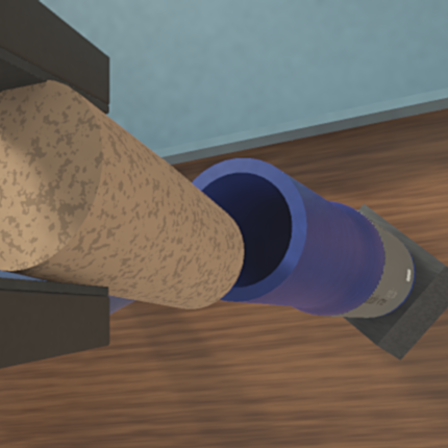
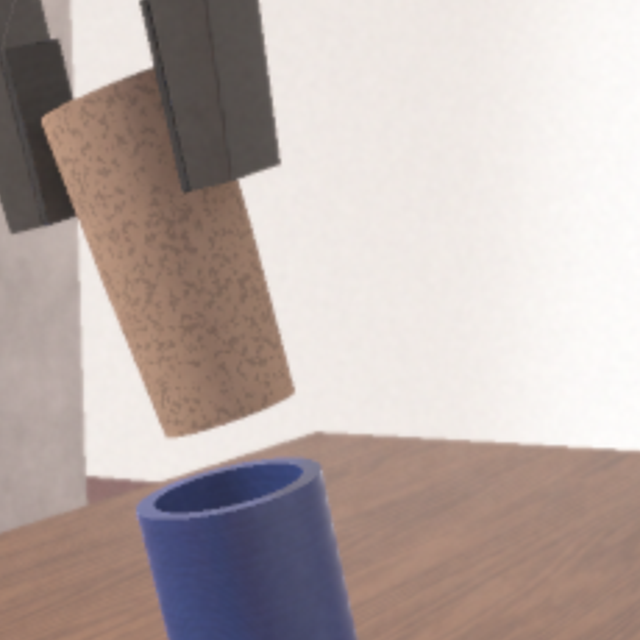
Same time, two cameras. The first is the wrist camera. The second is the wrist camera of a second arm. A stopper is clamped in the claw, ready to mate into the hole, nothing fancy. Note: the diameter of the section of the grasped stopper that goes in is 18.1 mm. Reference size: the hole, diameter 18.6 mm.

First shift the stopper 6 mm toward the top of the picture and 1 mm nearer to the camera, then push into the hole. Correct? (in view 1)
No. Swing the stopper's tail end 6 degrees toward the bottom of the picture and 2 degrees nearer to the camera, pivoting on its tip. Then make that move, and guide it straight in.
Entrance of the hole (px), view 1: (236, 230)
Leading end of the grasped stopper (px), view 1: (193, 256)
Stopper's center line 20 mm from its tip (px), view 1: (122, 222)
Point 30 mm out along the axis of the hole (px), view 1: (142, 199)
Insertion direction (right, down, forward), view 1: [0.44, 0.01, 0.90]
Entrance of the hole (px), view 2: (227, 487)
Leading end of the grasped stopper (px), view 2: (229, 413)
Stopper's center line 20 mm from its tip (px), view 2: (174, 250)
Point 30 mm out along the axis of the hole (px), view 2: (171, 246)
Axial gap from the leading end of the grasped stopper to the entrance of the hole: 10 mm
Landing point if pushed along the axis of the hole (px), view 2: (247, 493)
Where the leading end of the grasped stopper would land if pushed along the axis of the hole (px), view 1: (220, 261)
